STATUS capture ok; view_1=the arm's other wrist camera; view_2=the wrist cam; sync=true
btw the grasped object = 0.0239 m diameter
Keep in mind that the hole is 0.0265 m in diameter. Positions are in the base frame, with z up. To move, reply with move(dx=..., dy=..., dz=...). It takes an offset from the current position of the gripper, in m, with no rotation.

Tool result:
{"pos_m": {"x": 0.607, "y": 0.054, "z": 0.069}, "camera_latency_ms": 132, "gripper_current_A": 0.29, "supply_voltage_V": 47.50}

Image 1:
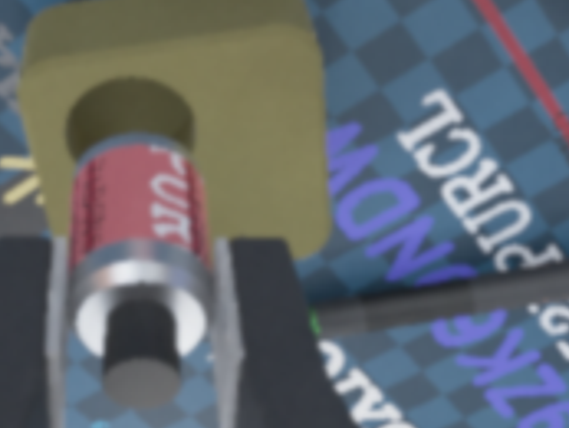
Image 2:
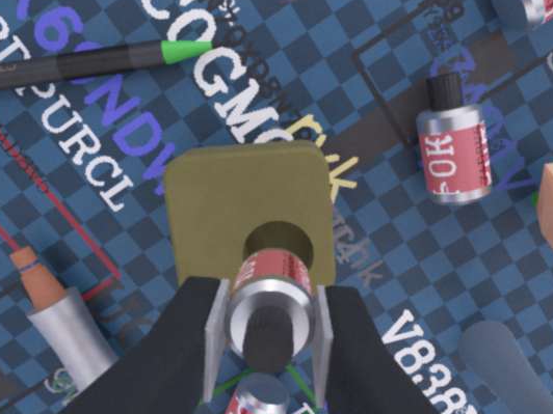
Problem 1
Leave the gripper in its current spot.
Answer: move(dx=0.000, dy=0.000, dz=0.000)
